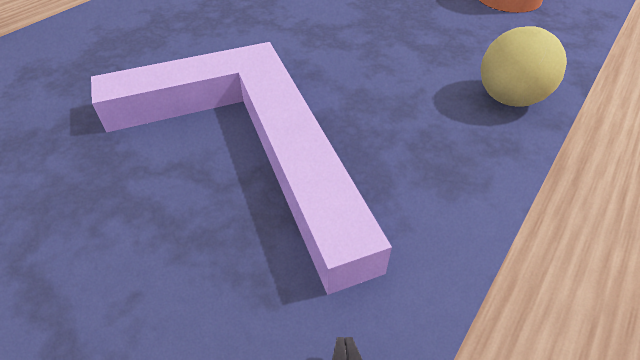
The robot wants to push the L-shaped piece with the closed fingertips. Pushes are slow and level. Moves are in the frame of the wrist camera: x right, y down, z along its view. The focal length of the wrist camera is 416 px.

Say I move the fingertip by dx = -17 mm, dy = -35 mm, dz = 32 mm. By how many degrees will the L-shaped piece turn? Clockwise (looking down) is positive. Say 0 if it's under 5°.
0
